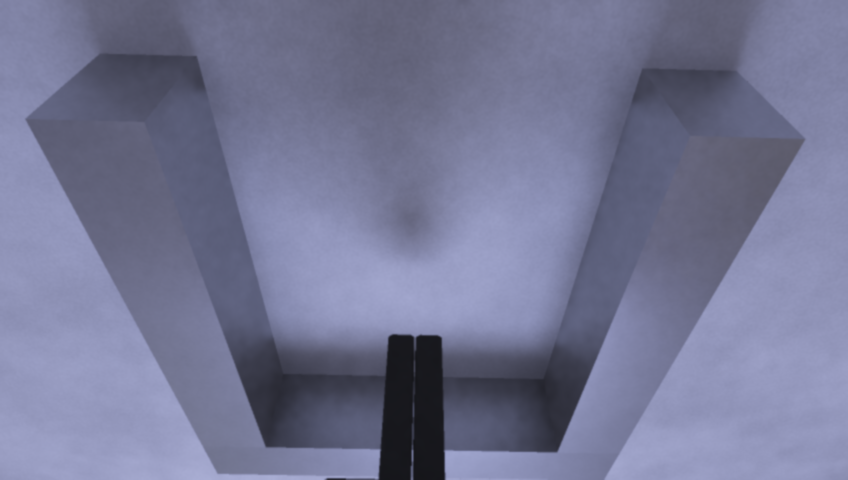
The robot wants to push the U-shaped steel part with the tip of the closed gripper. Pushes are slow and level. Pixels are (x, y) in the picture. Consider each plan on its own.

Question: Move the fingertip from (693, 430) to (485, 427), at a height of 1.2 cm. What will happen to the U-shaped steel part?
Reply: It slides, and turns clockwise by about 15° (seen from above).

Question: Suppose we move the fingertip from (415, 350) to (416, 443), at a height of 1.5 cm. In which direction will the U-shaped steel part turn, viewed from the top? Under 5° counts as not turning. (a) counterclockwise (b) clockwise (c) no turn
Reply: c

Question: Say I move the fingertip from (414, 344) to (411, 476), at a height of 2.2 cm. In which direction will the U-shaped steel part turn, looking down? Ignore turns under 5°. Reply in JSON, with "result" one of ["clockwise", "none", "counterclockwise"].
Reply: {"result": "none"}

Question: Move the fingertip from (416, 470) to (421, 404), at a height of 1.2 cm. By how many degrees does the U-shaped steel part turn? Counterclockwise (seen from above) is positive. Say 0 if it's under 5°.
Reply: 0

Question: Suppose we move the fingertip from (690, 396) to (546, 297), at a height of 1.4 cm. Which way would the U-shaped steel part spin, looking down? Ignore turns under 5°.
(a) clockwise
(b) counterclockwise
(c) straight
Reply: b

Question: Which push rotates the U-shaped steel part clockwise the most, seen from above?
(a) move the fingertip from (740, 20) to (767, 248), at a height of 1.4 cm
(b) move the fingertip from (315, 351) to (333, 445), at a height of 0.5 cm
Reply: (a)
